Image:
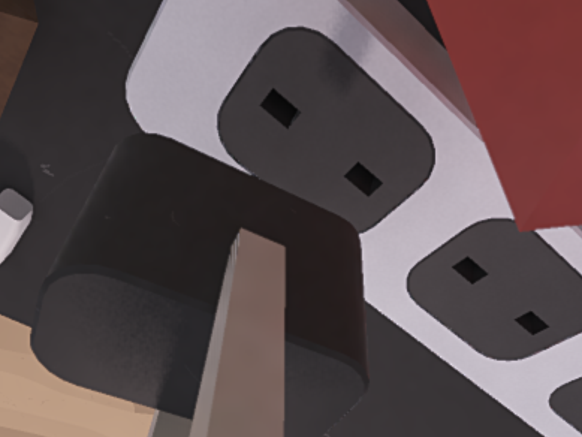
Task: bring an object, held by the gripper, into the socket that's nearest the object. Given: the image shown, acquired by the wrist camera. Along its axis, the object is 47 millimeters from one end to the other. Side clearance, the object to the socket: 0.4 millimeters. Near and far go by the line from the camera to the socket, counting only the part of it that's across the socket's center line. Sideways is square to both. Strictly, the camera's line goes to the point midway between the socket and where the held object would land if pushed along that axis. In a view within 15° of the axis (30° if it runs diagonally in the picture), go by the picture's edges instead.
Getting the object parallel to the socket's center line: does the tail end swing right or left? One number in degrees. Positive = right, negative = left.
-10
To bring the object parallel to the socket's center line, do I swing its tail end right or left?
left
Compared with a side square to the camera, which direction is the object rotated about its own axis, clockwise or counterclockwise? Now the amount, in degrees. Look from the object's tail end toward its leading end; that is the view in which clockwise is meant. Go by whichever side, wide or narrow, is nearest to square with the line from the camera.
clockwise, 13°
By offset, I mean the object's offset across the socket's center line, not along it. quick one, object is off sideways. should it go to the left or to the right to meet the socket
to the right
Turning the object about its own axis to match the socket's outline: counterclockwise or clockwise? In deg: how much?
clockwise, 10°
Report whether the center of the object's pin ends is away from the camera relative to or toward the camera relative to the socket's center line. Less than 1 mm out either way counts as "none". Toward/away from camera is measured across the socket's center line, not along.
away
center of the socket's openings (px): (323, 145)
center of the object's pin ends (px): (242, 180)
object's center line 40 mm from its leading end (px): (211, 334)
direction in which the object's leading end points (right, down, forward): [0.04, -0.74, 0.67]
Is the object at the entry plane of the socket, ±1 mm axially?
no
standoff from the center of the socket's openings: 1.34 cm
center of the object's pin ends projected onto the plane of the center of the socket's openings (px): (261, 146)
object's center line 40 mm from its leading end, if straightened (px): (159, 328)
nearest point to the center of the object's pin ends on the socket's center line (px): (308, 180)
